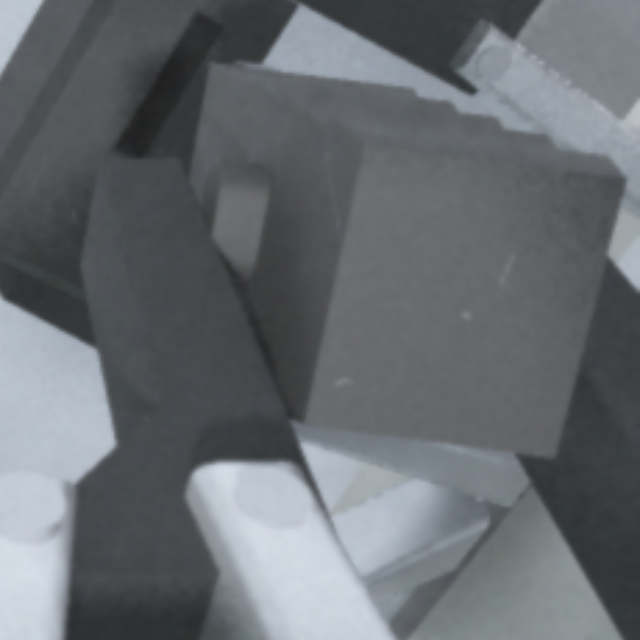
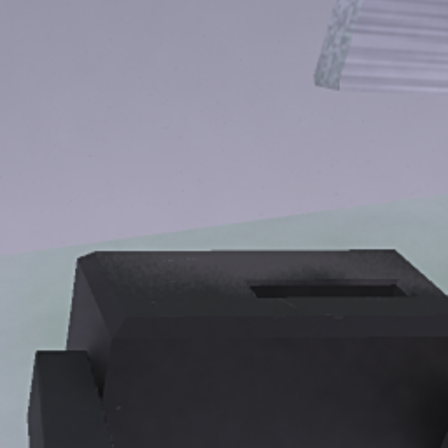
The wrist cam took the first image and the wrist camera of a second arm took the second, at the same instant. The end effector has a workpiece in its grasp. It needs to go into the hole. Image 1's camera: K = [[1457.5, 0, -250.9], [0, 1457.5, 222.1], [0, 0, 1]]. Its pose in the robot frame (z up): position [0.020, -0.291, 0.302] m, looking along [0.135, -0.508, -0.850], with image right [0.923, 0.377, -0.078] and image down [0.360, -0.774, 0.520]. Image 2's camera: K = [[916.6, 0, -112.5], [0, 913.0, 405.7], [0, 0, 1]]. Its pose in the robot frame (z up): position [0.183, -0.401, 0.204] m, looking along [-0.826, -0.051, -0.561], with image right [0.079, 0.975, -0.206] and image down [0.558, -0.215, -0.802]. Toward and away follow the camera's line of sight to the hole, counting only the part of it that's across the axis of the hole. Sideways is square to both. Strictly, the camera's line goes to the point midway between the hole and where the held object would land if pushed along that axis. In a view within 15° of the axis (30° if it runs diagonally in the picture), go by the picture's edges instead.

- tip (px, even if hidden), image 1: [231, 150]
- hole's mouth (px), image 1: [169, 89]
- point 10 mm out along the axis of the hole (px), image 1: [193, 112]
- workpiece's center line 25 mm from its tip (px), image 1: [303, 198]
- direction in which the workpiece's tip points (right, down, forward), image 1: [0.07, -0.22, 0.97]
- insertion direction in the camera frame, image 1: [0.00, -0.35, 0.94]
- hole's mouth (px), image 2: [329, 288]
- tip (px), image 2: [387, 91]
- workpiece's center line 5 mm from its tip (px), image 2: [403, 43]
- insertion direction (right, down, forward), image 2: [0.00, 0.83, 0.56]
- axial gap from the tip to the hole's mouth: 24 mm
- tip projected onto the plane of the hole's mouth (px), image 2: [329, 287]
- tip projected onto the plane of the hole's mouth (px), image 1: [169, 89]

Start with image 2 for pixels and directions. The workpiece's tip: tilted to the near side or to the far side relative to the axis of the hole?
near side

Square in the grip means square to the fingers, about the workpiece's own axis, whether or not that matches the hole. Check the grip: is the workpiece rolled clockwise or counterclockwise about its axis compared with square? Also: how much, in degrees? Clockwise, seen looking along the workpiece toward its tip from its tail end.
8 degrees clockwise

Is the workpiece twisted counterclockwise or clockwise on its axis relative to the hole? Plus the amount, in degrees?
20 degrees counterclockwise

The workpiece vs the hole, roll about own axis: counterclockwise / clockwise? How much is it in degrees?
20 degrees counterclockwise
